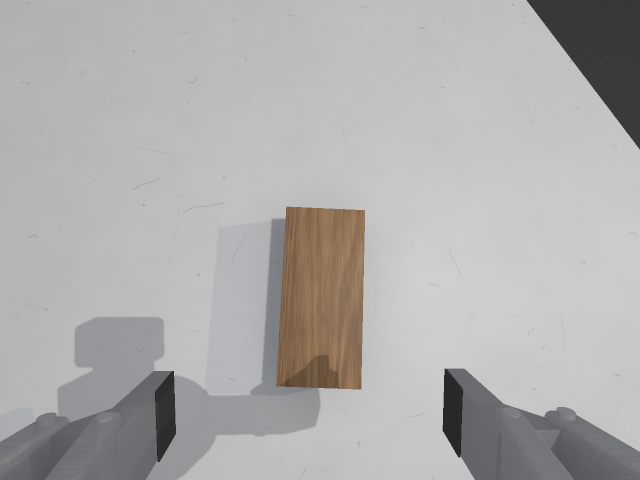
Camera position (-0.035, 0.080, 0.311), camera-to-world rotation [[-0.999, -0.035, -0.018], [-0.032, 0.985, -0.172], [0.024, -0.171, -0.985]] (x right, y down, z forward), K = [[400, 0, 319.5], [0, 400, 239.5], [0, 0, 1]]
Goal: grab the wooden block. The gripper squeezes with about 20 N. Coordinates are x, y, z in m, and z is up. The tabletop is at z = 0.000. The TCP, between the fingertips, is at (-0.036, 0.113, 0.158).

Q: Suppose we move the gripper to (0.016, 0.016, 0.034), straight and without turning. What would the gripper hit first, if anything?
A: The wooden block

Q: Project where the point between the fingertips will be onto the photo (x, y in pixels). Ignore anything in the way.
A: (241, 216)

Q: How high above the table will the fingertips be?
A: 0.034 m
